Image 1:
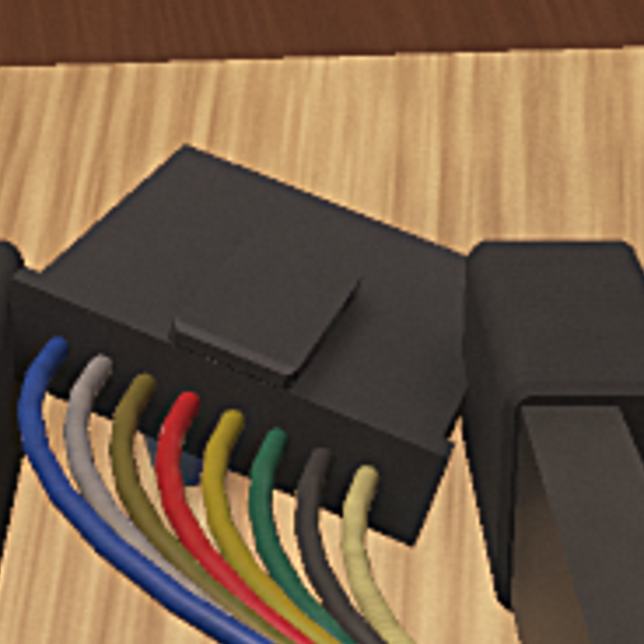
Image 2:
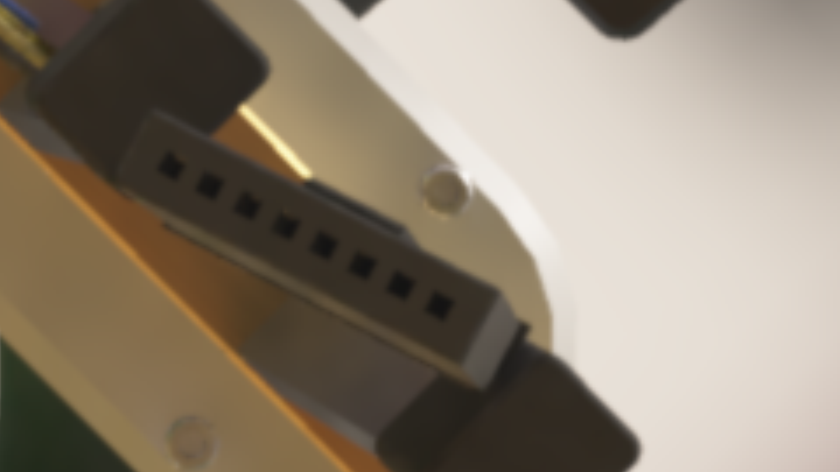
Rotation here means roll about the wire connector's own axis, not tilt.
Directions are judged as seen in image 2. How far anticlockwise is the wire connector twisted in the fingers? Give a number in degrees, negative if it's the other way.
+18
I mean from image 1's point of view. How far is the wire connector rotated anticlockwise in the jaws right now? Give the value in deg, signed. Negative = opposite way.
-18
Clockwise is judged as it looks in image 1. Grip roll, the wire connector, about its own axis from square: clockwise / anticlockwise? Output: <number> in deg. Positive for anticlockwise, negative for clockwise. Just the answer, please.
-18
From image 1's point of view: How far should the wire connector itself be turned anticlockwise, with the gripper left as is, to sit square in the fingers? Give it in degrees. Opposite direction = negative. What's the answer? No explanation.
+18
